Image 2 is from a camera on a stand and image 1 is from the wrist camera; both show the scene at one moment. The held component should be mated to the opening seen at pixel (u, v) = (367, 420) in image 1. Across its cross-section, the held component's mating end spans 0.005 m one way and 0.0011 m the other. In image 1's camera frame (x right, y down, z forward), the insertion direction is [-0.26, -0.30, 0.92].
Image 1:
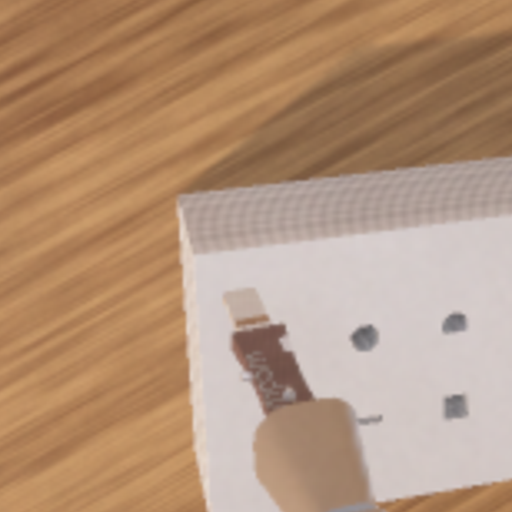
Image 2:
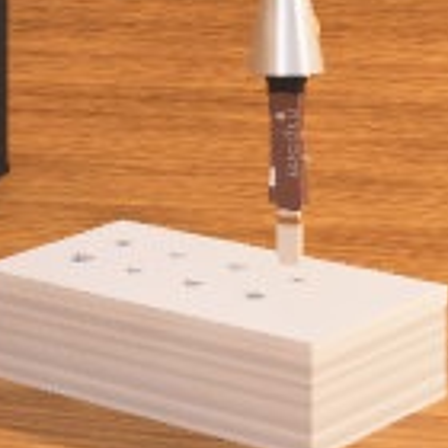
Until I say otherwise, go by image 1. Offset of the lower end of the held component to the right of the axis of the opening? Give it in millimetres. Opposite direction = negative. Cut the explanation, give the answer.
-11.7
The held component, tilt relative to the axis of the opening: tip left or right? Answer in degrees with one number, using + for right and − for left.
-3
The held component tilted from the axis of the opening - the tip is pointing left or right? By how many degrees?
3° left
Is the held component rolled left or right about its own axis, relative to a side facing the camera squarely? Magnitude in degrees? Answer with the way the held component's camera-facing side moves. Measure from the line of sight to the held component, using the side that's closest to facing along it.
Can't tell exactly from this view: probably between 8° right and 39° right. A closer look or another angle would help.
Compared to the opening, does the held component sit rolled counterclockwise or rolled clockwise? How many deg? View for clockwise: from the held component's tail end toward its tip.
Can't tell exactly from this view: probably between 6° clockwise and 25° counterclockwise. I'd look again from closer, or from another side.
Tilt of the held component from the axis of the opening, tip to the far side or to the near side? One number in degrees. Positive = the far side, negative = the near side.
-6
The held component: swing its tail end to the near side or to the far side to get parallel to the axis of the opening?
near side
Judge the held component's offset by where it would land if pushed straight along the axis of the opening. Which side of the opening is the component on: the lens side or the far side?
the lens side
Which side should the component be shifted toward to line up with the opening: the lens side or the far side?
the far side
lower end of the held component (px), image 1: [238, 292]
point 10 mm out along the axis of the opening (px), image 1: [381, 453]
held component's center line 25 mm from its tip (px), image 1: [281, 388]
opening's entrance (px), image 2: [294, 279]
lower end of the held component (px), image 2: [290, 265]
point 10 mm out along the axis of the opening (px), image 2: [294, 233]
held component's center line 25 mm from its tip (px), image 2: [287, 136]
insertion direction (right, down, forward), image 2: [0.03, 0.99, 0.15]
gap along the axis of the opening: 14.9 mm
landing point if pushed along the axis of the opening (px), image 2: [290, 338]
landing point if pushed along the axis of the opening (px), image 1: [224, 250]
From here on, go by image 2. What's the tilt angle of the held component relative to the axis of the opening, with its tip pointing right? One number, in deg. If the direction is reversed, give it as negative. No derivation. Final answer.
+1
